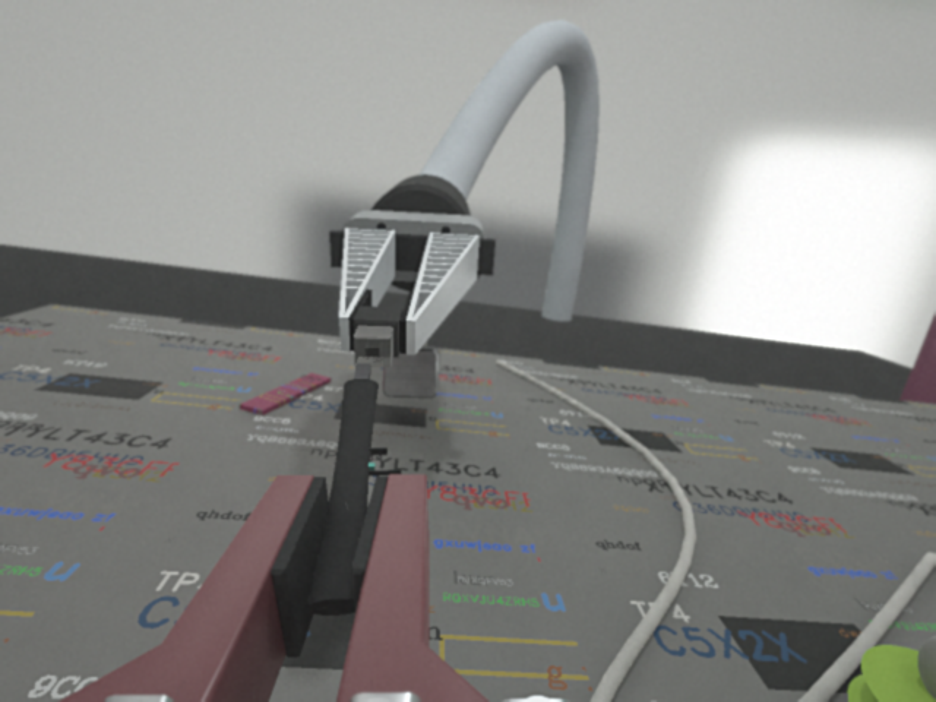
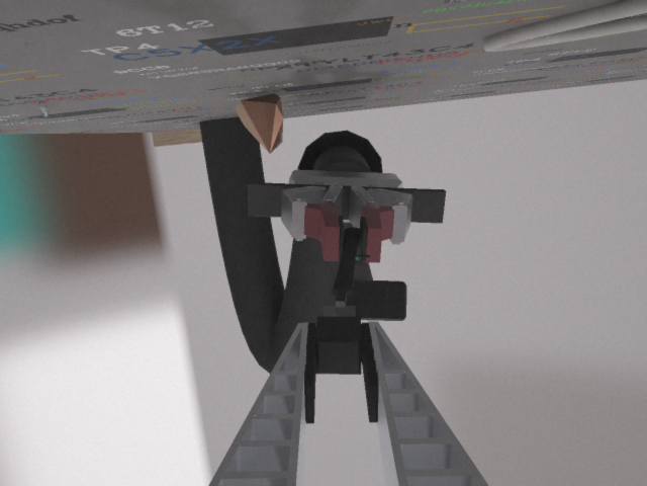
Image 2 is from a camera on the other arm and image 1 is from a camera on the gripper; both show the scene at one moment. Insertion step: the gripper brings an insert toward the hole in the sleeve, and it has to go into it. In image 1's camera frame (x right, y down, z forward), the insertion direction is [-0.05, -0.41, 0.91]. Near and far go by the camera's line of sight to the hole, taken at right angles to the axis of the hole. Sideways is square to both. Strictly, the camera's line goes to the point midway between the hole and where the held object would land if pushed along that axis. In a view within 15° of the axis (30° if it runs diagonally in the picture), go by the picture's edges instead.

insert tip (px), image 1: (363, 367)
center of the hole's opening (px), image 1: (372, 352)
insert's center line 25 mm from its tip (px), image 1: (356, 427)
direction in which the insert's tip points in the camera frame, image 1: [-0.12, -0.49, 0.86]
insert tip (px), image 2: (340, 304)
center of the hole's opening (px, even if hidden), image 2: (339, 318)
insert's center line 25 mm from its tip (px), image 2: (345, 271)
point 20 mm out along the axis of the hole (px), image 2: (340, 292)
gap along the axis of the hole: 16.9 mm
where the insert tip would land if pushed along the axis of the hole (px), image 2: (339, 327)
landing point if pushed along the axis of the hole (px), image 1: (371, 341)
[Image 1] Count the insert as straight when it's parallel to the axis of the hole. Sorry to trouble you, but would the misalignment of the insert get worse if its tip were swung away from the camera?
No
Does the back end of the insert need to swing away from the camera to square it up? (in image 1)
No
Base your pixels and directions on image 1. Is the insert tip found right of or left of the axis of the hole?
left
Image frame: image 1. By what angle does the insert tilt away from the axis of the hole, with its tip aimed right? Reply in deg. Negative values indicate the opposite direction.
-6
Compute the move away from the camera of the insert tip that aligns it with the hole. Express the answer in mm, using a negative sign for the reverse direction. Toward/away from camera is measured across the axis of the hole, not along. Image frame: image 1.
3.3
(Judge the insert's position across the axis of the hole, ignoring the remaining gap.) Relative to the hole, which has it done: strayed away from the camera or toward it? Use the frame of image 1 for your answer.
toward
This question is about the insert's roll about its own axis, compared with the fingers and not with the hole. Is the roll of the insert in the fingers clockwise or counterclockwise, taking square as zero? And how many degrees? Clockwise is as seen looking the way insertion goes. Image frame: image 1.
5° clockwise
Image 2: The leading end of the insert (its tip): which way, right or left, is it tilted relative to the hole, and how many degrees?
Left, 4°
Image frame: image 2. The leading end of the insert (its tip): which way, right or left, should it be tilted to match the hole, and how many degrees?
Right, 4°
